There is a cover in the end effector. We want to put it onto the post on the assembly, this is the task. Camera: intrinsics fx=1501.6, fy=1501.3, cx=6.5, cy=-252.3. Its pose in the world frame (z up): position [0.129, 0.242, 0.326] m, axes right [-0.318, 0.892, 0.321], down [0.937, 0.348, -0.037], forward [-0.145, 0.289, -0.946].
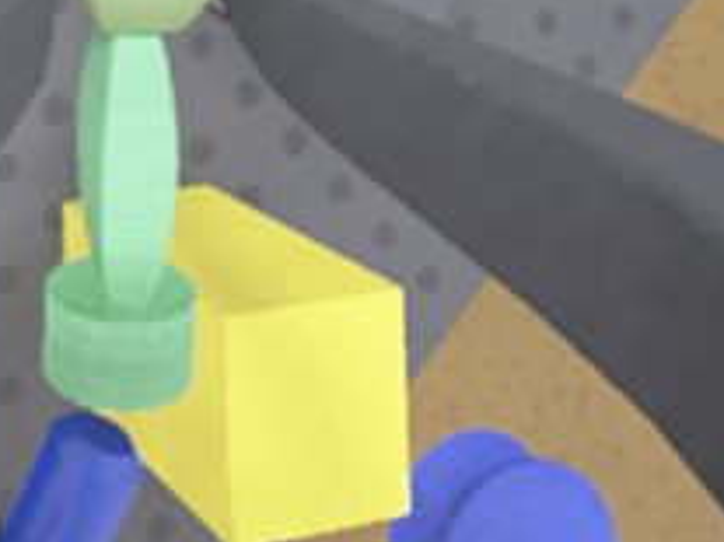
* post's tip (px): (104, 433)
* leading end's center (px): (118, 372)
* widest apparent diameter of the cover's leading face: 150 px
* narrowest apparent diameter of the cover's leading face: 78 px
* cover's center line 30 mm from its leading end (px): (128, 57)
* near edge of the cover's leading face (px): (102, 411)
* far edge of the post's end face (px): (111, 418)
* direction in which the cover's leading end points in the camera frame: [-0.02, 0.99, 0.11]
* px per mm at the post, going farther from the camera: 5.4
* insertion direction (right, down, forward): [-0.39, 0.91, 0.12]
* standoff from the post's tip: 5 mm
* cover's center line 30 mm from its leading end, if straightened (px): (253, 85)
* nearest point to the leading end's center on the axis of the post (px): (127, 384)
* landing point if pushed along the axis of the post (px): (95, 421)
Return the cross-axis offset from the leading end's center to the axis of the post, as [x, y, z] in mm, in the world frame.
[0.5, 0.4, 1.6]
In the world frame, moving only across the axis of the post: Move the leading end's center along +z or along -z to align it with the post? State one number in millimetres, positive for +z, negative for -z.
2
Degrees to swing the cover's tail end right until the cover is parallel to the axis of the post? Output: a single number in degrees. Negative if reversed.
21
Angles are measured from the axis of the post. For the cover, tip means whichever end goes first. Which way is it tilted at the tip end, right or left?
right
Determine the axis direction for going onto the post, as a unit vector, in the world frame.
[0.96, 0.00, -0.28]
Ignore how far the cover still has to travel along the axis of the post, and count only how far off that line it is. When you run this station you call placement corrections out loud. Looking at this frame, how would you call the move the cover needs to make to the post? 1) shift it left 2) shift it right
2
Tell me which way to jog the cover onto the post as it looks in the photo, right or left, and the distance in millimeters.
Right, 1 millimeter
